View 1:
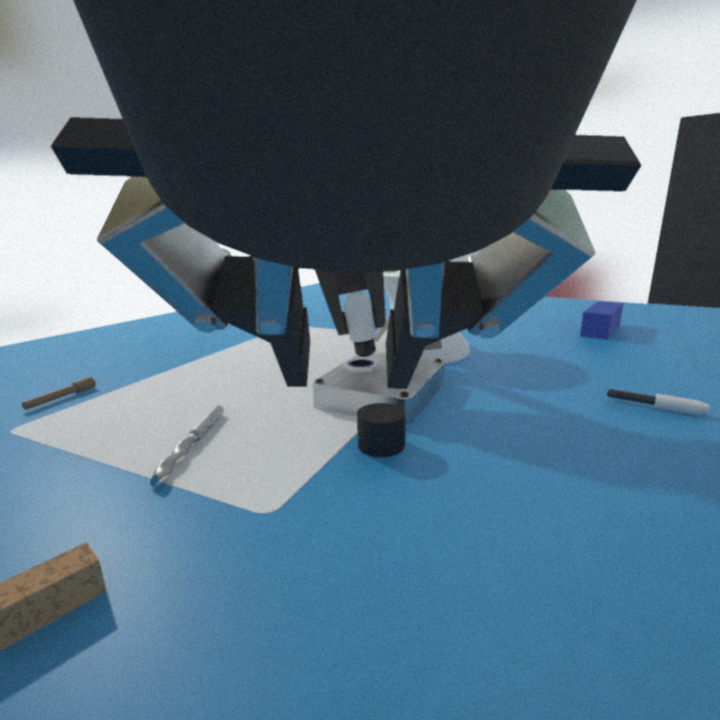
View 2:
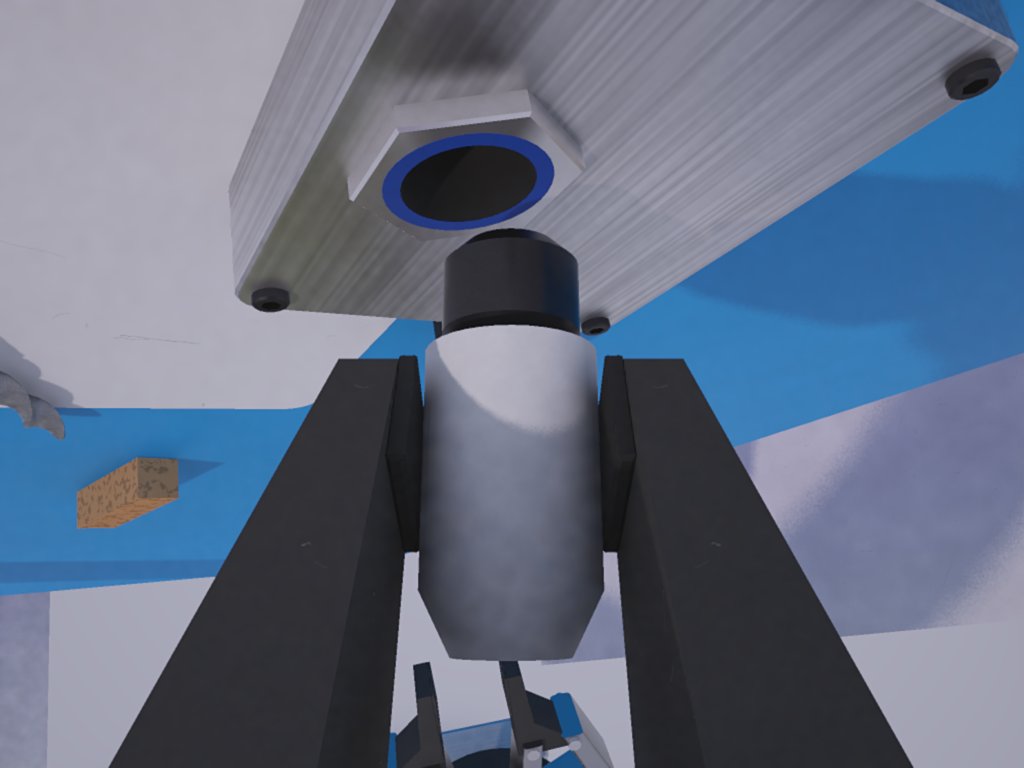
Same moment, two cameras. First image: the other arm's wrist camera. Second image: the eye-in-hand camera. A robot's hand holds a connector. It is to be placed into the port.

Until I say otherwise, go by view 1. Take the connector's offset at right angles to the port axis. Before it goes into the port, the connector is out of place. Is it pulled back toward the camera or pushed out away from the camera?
Pulled back
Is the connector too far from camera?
No
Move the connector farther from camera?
Yes
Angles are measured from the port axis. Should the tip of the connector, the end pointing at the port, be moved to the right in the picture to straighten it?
No
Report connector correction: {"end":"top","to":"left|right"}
{"end":"top","to":"right"}
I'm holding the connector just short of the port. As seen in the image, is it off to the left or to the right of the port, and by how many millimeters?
To the right, 4.3 mm
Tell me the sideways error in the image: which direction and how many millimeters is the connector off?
Right, 4.3 mm
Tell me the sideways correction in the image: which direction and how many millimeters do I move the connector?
Left, 4.3 mm
